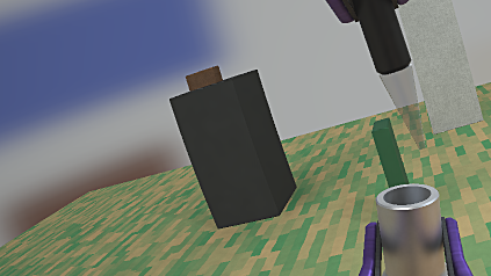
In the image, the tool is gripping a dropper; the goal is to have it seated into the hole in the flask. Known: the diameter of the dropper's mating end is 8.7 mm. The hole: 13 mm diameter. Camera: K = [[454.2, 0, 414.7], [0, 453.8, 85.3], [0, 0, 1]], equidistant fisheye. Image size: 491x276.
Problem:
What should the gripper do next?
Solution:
Swing the dropper's tail end 13° to the right and 3° further from the camera, pivoting on its tip. Move the dropper 5.2 mm to the left. Then push it straight in.
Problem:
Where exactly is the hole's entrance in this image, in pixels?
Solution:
(407, 195)
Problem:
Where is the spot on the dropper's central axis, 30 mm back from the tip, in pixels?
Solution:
(384, 38)
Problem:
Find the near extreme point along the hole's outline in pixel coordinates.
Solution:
(407, 204)
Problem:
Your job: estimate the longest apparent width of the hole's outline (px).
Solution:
48 px
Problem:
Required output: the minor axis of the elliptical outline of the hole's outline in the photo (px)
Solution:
18 px
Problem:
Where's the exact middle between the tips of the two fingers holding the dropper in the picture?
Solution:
(375, 8)
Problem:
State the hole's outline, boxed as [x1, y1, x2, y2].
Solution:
[383, 186, 431, 205]
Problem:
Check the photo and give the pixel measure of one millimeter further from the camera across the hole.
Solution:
1.4
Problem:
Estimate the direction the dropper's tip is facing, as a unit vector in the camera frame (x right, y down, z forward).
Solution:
[0.31, 0.93, 0.20]
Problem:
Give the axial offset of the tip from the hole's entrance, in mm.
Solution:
12.9 mm
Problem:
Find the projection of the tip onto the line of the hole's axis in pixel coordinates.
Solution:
(402, 149)
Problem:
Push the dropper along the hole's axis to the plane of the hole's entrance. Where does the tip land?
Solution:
(426, 194)
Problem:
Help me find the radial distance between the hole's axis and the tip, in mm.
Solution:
5.3 mm
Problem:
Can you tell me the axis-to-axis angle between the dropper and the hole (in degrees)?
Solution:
13°
